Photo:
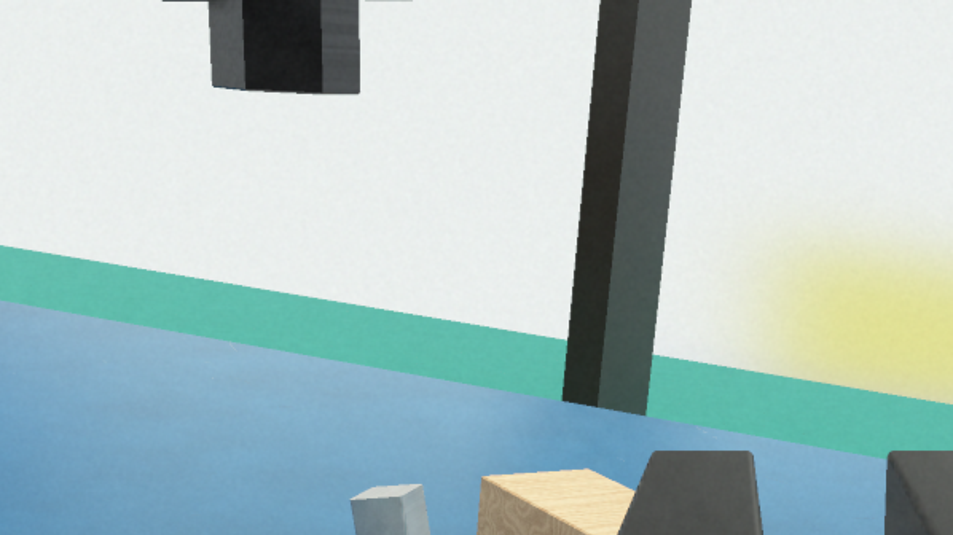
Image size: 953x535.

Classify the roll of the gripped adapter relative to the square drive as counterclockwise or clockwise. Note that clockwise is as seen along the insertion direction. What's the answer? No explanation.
Clockwise

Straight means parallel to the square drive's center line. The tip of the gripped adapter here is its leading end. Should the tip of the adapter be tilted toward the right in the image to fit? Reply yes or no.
yes

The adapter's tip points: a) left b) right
a

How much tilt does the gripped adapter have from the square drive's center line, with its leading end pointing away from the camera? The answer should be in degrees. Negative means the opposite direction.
7

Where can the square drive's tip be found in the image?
[386, 491]

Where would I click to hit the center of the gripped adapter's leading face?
[287, 91]

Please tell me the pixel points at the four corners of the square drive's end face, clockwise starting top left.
[348, 500], [372, 487], [423, 483], [401, 496]

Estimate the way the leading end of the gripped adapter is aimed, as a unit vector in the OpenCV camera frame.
[-0.06, 0.96, 0.28]

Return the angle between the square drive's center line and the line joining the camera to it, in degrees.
80°

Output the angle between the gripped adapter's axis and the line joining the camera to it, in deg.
88°

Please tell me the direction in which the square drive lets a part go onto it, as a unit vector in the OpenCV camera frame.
[0.11, 0.97, 0.20]

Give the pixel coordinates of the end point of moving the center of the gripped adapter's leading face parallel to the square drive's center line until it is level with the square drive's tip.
[355, 498]

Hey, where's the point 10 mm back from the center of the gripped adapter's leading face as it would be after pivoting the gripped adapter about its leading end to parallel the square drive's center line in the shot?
[276, 25]
